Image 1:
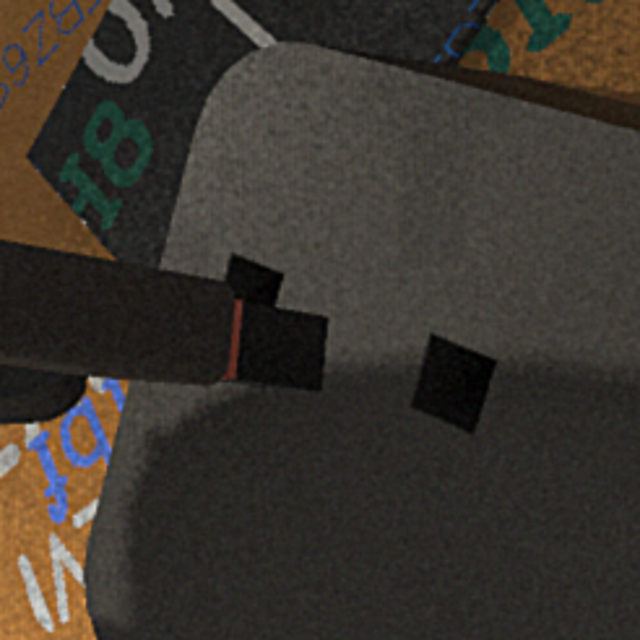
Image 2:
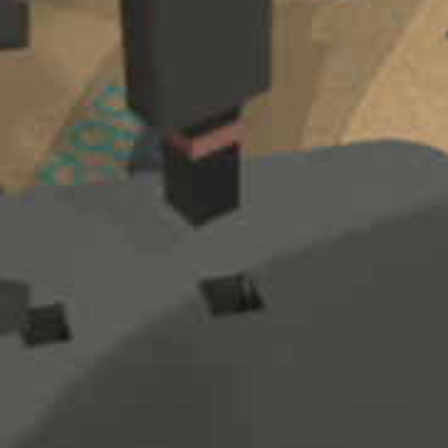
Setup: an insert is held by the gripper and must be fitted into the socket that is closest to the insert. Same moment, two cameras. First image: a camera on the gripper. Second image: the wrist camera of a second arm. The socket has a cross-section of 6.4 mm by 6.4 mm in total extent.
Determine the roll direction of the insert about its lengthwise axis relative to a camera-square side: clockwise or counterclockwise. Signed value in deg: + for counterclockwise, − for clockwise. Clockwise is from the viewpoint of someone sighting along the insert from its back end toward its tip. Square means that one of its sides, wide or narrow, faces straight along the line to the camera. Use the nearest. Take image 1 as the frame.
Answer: 5.0
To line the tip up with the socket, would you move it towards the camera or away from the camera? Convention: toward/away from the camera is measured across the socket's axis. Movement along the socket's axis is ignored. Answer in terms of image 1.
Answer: towards
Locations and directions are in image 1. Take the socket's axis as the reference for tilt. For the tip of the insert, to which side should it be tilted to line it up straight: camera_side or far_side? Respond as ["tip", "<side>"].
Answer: ["tip", "far_side"]
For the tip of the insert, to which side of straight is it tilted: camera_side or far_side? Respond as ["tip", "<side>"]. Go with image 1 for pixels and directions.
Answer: ["tip", "camera_side"]
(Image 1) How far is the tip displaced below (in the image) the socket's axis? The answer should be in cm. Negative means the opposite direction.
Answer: -0.23
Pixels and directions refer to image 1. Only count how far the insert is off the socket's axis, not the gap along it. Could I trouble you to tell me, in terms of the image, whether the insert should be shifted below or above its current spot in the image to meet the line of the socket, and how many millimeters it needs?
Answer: Below, 2.3 mm
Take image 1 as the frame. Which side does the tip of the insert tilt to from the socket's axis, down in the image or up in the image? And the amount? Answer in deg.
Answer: down, 5.9°
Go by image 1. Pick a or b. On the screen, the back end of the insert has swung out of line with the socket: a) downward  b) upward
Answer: b
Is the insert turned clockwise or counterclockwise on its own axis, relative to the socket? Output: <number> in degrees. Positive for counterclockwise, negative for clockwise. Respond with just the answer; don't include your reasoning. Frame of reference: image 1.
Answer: 17.6
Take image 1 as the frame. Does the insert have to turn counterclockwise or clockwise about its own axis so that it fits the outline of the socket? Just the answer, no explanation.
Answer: clockwise
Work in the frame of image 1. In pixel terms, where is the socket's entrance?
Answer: [451, 383]
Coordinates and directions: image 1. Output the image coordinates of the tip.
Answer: [297, 353]
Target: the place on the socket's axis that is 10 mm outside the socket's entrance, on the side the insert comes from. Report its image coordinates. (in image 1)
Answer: [373, 383]
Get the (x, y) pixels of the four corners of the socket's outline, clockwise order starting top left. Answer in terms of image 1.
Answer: [431, 334], [495, 360], [473, 433], [409, 405]
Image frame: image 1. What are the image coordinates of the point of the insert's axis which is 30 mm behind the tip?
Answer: [6, 305]
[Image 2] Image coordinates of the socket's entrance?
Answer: [230, 293]
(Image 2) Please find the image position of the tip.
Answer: [201, 206]
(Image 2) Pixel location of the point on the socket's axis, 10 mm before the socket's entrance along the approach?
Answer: [238, 232]
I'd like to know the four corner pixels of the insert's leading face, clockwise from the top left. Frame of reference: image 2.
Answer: [163, 203], [207, 183], [239, 209], [195, 230]
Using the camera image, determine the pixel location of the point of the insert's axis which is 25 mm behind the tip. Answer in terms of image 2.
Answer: [196, 11]
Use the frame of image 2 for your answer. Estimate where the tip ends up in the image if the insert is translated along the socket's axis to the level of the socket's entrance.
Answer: [192, 294]
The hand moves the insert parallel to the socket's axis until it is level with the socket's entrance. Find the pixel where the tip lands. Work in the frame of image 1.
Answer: [410, 354]
